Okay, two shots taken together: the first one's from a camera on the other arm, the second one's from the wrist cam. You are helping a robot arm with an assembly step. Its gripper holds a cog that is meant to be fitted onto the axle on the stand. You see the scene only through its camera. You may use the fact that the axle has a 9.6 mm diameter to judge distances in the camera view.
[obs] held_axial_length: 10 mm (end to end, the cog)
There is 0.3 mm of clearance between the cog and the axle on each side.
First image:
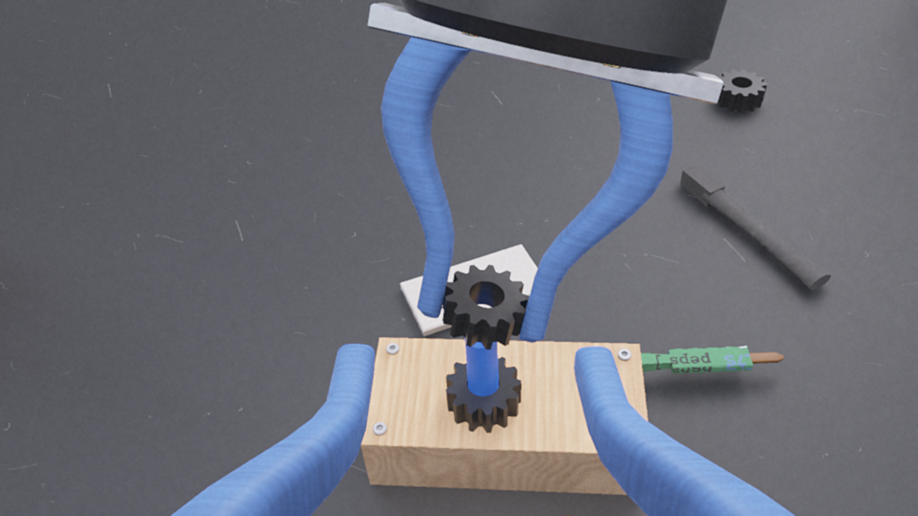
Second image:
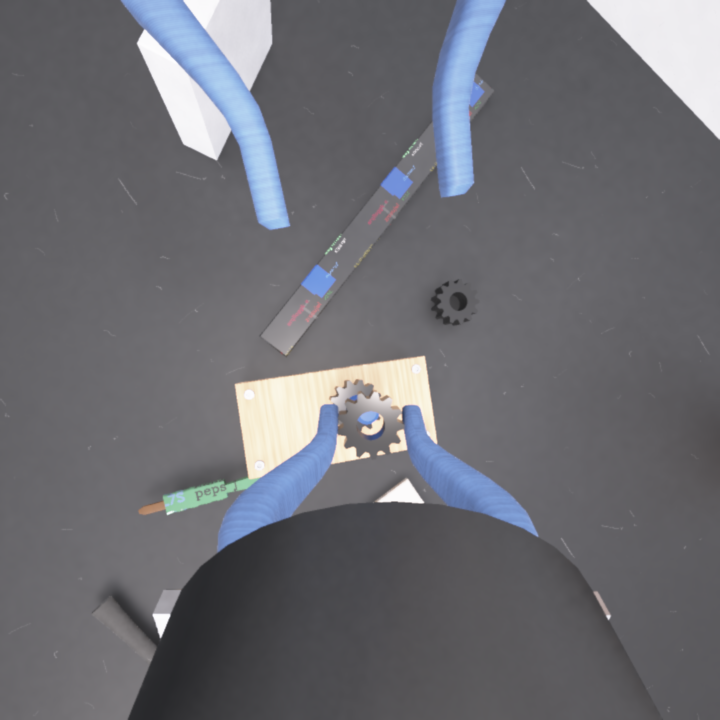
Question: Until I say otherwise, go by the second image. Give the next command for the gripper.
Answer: Tilt the cog's tail end 9 degrees right and 2 degrees toward the top of the picture, pivoting on its leading end. Shift the cog 3 mm toward the top of the picture. Then push it straight on.
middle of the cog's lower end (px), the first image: [482, 317]
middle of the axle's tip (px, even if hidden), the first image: [480, 332]
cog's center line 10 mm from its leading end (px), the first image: [487, 294]
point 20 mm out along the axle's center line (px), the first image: [478, 286]
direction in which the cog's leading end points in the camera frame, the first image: [-0.11, 0.70, 0.70]
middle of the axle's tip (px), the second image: [367, 412]
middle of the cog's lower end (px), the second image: [369, 421]
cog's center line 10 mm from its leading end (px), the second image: [370, 425]
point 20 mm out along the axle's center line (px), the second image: [379, 418]
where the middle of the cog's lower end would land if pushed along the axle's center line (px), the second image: [367, 420]
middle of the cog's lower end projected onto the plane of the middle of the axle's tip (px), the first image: [482, 324]
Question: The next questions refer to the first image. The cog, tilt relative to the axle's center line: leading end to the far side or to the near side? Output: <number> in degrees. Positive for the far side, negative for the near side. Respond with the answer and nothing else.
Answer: 0
